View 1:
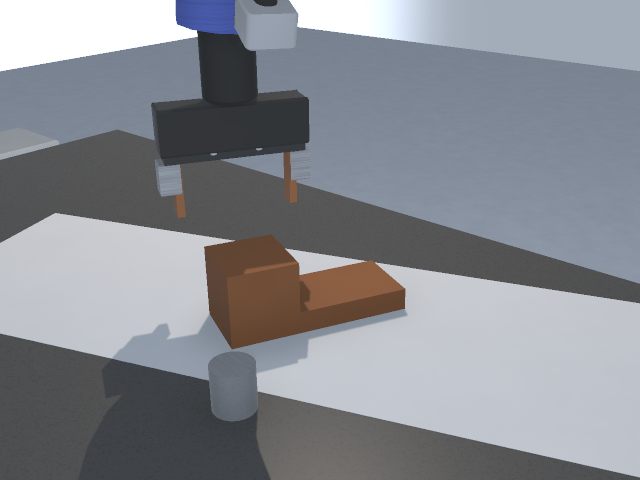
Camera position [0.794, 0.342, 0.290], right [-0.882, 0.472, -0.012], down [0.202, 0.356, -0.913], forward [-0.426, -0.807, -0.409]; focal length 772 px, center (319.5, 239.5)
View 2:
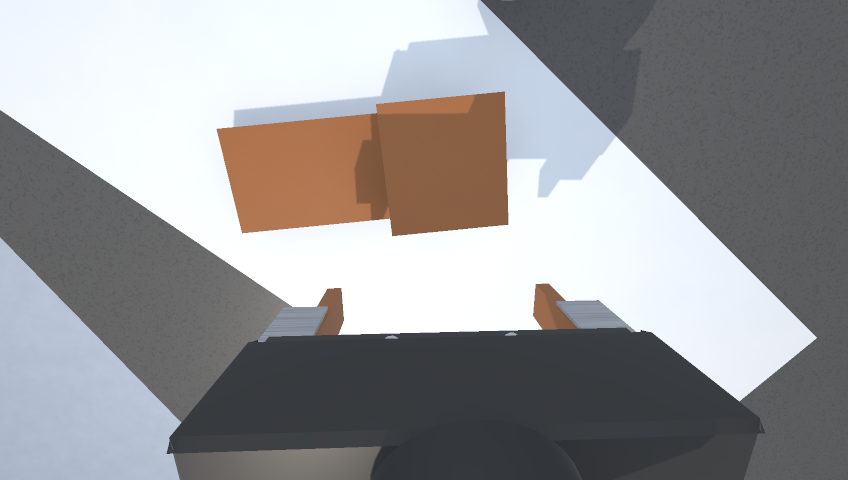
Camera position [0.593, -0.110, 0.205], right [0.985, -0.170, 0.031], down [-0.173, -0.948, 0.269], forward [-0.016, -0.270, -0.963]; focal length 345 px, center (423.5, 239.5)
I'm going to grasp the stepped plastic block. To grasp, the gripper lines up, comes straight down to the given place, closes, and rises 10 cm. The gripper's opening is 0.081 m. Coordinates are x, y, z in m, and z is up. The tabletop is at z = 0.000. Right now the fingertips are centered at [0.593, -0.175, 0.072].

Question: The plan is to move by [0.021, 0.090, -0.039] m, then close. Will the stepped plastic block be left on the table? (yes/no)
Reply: yes

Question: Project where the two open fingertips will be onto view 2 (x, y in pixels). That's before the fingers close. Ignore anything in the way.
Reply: [358, 82] and [532, 81]

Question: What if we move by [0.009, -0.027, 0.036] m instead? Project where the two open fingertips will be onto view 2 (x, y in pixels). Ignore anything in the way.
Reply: [368, 417] and [601, 410]

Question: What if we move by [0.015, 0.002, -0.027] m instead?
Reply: [382, 271] and [543, 267]

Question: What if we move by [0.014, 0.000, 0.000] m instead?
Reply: [376, 297] and [567, 293]

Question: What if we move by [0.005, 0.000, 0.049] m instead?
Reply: [328, 377] and [609, 368]

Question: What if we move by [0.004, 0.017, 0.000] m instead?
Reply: [342, 263] and [539, 259]

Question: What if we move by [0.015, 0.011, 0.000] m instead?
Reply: [372, 273] and [567, 269]
